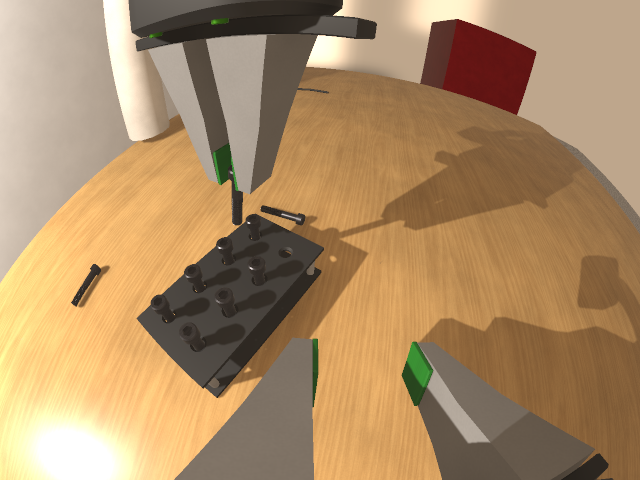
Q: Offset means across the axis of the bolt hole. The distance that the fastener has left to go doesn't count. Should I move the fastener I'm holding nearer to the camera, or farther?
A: I should move it nearer.
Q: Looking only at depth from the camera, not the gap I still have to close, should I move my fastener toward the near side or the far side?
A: Toward the near side.
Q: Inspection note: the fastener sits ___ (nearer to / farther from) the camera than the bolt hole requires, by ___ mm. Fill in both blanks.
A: Farther from, 9.7 mm
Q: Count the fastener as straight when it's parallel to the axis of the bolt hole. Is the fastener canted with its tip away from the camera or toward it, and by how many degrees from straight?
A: Tip away from the camera, 7.6°
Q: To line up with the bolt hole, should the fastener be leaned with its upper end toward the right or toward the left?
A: Its upper end should be leaned toward the left.
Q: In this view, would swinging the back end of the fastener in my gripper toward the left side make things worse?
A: No
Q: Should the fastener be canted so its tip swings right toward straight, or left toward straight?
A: Right
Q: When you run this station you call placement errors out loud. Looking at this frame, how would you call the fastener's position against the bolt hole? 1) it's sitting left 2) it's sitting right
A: 1
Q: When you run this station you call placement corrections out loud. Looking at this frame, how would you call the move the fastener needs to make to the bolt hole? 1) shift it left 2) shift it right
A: 2
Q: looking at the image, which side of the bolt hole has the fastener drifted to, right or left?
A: left
